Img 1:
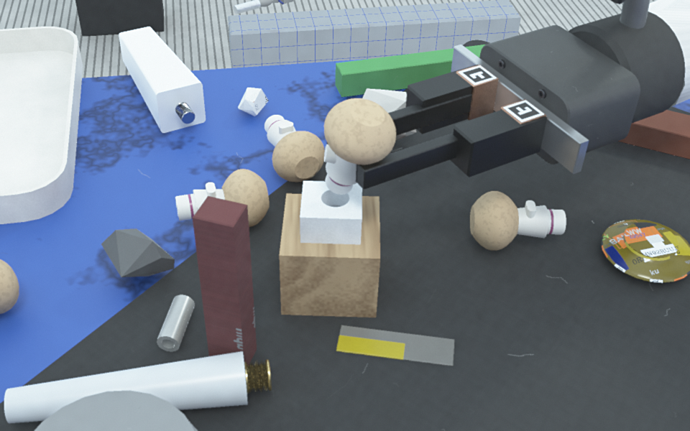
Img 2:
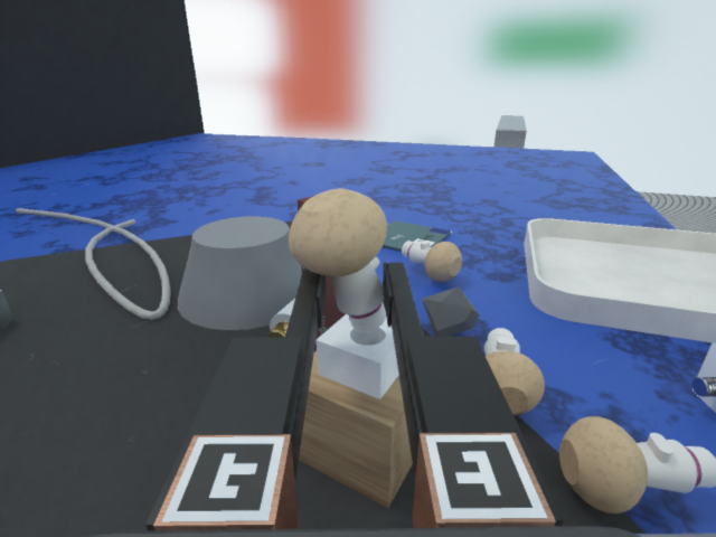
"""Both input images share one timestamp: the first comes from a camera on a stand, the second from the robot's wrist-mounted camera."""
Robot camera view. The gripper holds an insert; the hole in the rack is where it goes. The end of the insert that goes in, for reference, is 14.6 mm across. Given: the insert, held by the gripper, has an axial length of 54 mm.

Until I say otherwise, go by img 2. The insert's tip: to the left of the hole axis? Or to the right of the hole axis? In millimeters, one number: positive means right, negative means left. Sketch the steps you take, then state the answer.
Leading end at (369, 320), hole at (367, 334)
Gap along the axis ≈ 8.4 mm
Pushed straight in, it lands at (368, 337)
Its miss has a component of 1.0 px right
Scale that way ≈ 2.43 px/mm
Offset = 1.0 / 2.43 = 0.4 mm
Final answer: 0.4
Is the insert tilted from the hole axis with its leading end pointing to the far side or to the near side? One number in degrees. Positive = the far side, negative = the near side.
7
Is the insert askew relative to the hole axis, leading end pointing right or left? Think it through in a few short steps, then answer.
Leading end at (369, 320)
50 mm back along its center line: (329, 209)
If it were straight, that would be at (370, 198)
The difference has a component of 40.6 px left
At about 2.9 px/mm, that's 40.6 / 2.9 = 14.0 mm
Its upper end leans asin(14.0 / 50) = 16° that way, so its leading end points right
Final answer: Right
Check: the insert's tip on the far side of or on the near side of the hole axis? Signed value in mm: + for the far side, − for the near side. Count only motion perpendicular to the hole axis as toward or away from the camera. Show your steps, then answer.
Img 2: leading end at (369, 320), hole at (367, 334)
Img 1: leading end at (338, 183), hole at (335, 198)
Let g be the gap along the axis, d the offset away from img 2's camera, and s the offset to the right in img 2
s ≈ 0.4 mm
In img 2 it looks 5.8 mm out along the axis: 0.83 g + 0.56 d = 5.8
In img 1 it looks 1.6 mm across the axis (right is positive): -0.88 d - 0.47 s = 1.6
Solving: g = 8.4 mm, d = -2.0 mm
Final answer: -2.0
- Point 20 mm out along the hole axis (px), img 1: (336, 167)
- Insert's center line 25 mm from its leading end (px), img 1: (351, 152)
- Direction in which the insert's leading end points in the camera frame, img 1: [-0.26, 0.60, 0.76]
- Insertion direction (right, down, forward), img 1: [-0.03, 0.76, 0.64]
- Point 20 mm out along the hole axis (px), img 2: (368, 292)
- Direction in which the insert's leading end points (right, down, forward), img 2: [0.28, 0.82, 0.50]
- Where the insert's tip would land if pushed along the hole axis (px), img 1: (338, 196)
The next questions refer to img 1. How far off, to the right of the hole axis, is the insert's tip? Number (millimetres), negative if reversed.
1.6
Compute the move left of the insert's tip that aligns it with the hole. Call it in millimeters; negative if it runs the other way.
1.6
